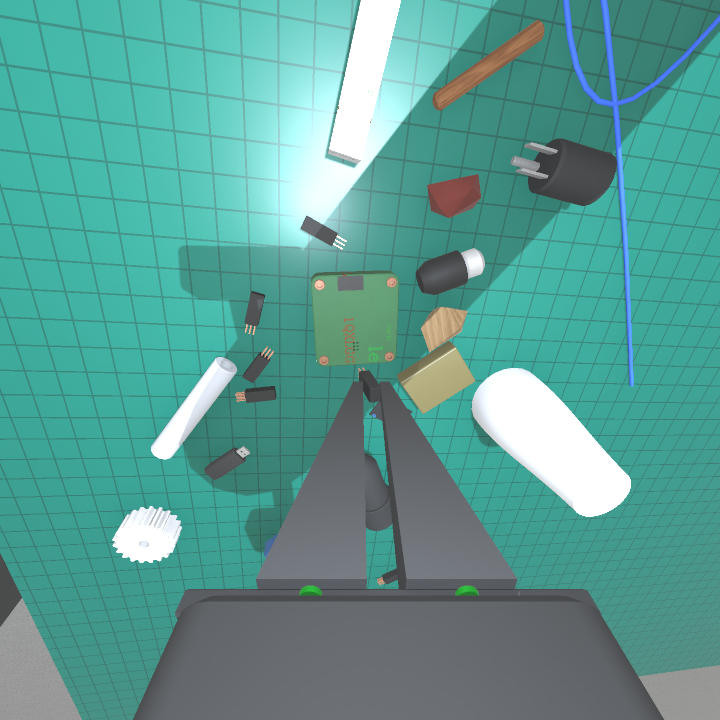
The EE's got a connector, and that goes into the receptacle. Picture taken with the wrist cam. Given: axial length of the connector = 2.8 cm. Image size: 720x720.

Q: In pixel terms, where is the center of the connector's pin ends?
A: (360,371)
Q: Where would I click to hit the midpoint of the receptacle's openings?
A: (355,346)
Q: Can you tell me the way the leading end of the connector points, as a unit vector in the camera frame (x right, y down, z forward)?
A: [-0.27, -0.41, 0.87]
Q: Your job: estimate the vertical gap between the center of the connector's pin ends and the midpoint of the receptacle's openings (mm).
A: 34.1
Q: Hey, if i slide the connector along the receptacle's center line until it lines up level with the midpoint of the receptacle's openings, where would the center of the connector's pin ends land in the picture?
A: (354,350)
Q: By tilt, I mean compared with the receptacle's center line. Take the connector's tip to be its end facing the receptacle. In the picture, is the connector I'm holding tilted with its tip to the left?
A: Yes
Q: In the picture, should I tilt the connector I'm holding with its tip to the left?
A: No
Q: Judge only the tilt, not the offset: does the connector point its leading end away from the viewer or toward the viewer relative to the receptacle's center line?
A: toward
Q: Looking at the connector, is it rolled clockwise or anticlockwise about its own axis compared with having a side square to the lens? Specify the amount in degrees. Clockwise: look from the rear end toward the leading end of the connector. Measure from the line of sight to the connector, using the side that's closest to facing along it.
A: Hard to tell from this view: probably between 54° clockwise and 23° clockwise. A closer look or another angle would help.
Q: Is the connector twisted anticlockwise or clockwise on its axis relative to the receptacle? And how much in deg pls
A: Hard to tell from this view: somewhere between 14° clockwise and 17° anticlockwise. I'd look again from closer, or from another side.
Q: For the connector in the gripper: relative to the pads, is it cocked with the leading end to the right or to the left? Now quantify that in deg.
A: 16° left
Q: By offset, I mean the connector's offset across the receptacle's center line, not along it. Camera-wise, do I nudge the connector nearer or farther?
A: nearer
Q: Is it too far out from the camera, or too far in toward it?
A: Too far out from the camera, 2.5 mm.
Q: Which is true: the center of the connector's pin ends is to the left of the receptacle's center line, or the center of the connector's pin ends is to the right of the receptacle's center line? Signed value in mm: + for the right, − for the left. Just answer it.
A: -1.8
